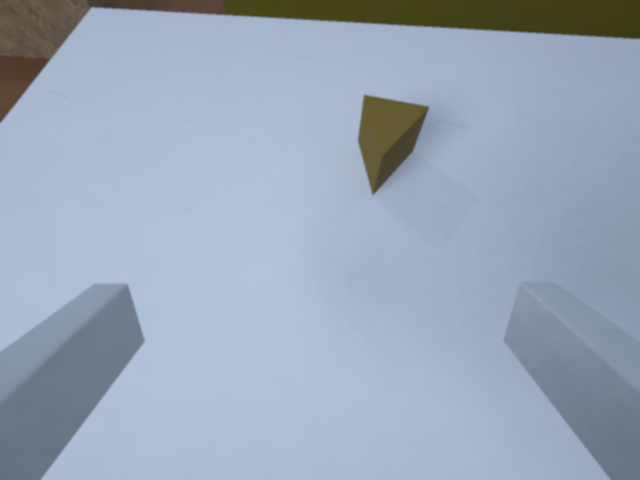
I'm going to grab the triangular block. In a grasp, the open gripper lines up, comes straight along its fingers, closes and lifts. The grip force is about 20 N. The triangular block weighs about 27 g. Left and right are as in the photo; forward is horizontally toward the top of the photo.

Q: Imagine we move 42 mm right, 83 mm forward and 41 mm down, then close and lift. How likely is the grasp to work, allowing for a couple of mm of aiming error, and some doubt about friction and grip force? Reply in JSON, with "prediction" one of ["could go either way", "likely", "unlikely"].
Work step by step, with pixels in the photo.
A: Open fingertips: (302, 171) and (505, 169)
Their height above the table: 36 mm
Way in: clear.
Between the pads: nothing. They close 6 mm short of it.
Answer: {"prediction": "unlikely"}

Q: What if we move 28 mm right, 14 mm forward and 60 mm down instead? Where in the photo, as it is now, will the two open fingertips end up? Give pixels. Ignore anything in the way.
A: (272, 313) and (493, 312)

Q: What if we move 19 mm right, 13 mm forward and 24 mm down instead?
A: (231, 293) and (517, 292)

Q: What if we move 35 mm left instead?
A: (11, 314) and (382, 313)
